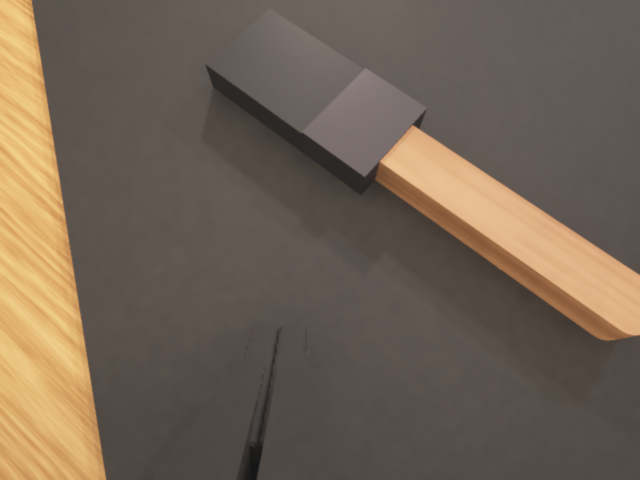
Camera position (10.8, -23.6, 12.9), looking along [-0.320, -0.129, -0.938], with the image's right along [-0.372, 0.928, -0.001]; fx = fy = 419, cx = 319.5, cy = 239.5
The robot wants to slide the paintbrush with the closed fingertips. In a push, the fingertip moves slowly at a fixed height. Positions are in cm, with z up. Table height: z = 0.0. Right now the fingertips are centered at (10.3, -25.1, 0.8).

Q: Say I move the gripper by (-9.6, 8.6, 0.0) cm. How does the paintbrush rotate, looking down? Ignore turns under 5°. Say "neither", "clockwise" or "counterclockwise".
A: counterclockwise

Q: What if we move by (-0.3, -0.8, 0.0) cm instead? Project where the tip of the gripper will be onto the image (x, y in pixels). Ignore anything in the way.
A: (259, 331)
